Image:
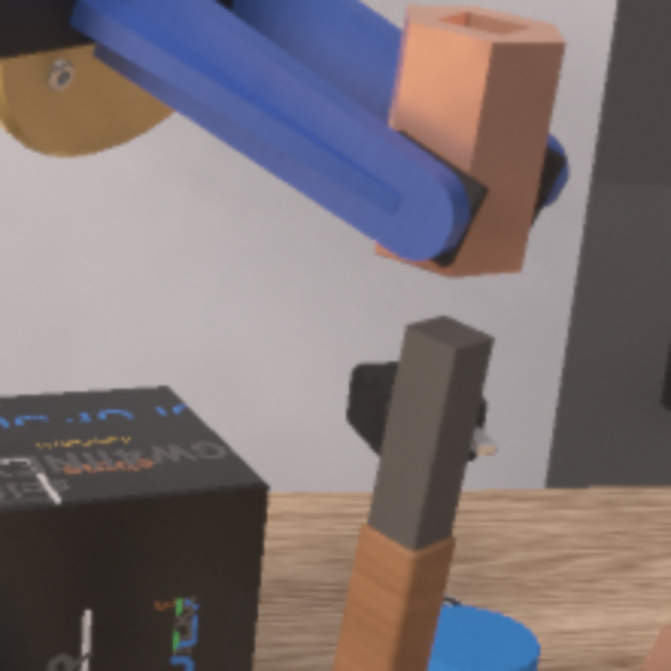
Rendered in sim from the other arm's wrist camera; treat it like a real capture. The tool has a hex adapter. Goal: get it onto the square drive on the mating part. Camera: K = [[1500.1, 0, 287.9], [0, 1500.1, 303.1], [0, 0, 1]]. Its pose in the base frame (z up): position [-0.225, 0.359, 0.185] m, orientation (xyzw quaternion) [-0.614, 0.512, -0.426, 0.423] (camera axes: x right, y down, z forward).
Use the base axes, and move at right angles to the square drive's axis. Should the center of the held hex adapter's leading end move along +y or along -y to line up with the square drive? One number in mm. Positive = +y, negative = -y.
-3

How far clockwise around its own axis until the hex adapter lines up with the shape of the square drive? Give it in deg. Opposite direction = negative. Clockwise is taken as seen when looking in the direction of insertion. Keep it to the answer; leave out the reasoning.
12

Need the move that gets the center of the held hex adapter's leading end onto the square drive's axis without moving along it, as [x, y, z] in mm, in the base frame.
[-2.2, -2.9, -0.3]

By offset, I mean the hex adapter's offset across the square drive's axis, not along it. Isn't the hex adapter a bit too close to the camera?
No

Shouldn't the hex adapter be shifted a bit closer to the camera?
Yes

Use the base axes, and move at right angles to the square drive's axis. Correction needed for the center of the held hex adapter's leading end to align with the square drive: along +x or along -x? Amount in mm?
2 mm -x

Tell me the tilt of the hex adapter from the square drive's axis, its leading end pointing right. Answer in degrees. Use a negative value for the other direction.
2

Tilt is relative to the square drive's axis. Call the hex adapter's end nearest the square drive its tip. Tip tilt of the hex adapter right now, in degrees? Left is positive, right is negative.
-2°

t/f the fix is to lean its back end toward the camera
false

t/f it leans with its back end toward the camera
true

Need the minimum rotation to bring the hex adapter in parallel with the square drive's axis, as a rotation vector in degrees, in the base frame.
[2, 3, 0]

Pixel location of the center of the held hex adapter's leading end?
(445, 249)

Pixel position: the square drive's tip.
(450, 331)

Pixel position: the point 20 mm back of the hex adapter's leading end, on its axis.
(469, 111)

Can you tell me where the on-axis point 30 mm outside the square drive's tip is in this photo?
(493, 126)

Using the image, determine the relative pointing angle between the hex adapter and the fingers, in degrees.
74

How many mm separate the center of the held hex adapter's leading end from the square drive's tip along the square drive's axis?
11 mm

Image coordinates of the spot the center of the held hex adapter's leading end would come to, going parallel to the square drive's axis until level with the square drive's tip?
(430, 322)
